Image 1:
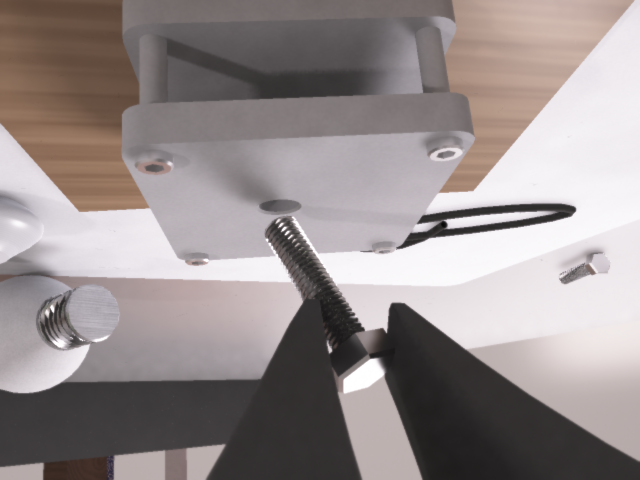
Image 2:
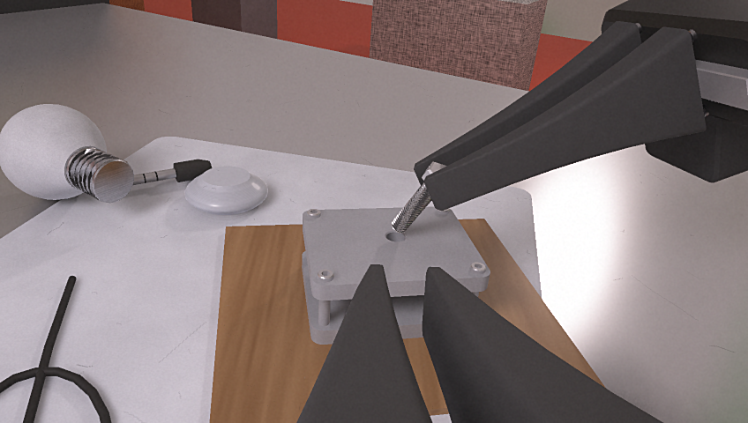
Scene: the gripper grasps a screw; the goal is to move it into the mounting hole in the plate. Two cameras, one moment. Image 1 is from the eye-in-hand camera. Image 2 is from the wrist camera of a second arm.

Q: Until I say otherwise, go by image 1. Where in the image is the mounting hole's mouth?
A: (279, 207)
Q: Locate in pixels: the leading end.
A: (279, 227)
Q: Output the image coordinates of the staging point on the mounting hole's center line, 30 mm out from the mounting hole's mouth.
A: (288, 340)
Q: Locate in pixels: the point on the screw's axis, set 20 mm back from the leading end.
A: (321, 295)
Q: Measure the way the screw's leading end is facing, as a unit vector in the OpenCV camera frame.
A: [-0.47, -0.72, 0.52]
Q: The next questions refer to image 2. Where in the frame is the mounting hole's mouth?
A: (395, 236)
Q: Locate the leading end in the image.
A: (398, 226)
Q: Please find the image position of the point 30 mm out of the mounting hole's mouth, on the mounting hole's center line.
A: (401, 178)
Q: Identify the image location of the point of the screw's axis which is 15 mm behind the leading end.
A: (414, 207)
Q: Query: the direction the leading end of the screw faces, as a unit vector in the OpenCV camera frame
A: [-0.45, 0.59, 0.67]
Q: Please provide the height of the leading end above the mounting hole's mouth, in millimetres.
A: 4.9 mm
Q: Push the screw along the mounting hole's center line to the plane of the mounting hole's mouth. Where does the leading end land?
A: (397, 235)
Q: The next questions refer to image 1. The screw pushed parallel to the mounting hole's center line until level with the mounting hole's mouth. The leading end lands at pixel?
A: (278, 206)
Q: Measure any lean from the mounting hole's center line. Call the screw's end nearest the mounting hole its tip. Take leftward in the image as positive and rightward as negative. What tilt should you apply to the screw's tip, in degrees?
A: -22°
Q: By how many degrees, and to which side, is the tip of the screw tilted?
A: 22° to the left
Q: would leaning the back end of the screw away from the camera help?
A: yes
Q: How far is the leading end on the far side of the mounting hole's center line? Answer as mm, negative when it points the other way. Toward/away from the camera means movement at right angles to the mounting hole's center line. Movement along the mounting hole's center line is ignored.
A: -0.6
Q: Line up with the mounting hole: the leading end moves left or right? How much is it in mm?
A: right, 0.2 mm
